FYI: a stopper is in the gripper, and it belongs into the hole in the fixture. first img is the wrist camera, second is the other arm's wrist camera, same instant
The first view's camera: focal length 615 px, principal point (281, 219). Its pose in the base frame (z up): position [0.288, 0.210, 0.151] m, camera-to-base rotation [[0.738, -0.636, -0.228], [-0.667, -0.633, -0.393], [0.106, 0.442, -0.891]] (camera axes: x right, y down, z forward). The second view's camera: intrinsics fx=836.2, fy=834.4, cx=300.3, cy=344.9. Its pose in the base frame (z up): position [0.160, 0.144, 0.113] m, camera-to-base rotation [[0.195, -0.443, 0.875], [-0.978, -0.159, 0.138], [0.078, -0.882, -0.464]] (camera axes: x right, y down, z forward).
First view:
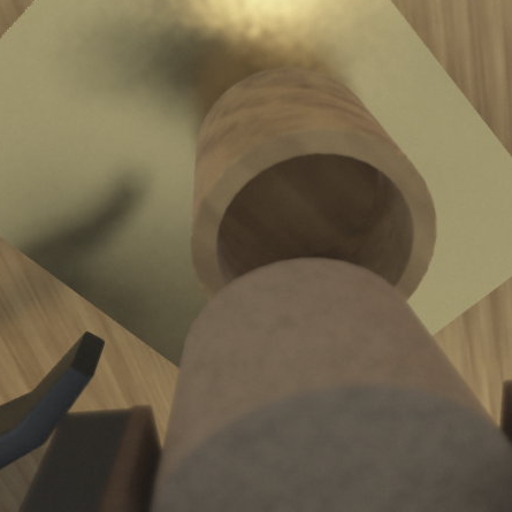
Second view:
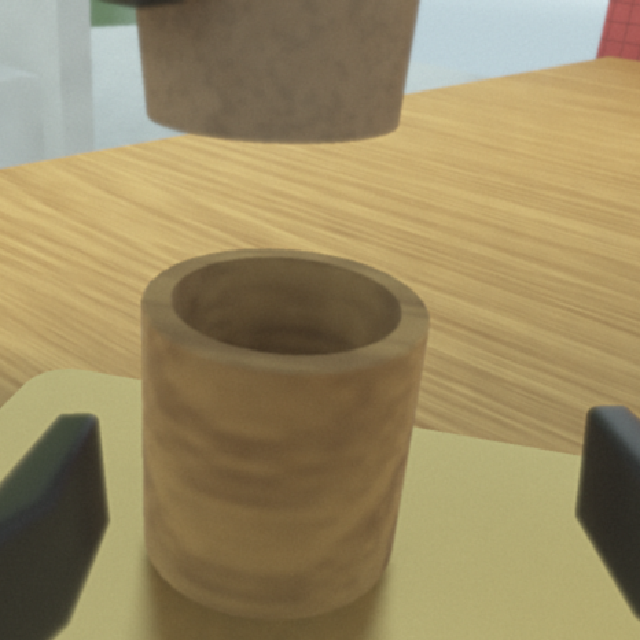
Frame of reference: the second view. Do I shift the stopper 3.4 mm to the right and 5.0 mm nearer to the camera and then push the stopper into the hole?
No. That move goes the wrong way. Swing the stopper's back end 2 deg nearer to the camera, pivoting on its leading end. Shift the stopper 3.4 mm to the right and 5.0 mm further from the camera. Then slide it straight in.
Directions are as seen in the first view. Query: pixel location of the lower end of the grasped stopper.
(303, 365)
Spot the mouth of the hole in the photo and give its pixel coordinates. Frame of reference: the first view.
(316, 247)
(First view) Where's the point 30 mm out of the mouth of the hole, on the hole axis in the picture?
(355, 367)
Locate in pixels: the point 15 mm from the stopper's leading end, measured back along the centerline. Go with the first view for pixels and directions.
(323, 455)
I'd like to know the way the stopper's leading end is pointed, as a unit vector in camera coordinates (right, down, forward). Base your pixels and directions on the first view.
[-0.10, -0.40, 0.91]
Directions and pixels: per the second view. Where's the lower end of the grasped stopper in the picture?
(273, 116)
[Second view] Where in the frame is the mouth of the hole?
(287, 300)
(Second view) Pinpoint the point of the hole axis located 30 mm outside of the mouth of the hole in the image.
(304, 82)
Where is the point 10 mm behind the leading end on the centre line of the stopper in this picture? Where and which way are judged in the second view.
(276, 28)
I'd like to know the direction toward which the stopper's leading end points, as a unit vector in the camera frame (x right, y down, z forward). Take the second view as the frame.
[-0.05, 0.90, 0.43]
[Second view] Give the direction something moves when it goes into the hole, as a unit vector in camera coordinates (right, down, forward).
[-0.08, 0.88, 0.46]
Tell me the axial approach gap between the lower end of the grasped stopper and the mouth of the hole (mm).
26.6
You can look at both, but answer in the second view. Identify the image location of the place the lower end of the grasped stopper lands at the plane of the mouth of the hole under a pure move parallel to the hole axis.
(261, 313)
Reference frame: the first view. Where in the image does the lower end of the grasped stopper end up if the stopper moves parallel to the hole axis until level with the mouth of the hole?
(281, 259)
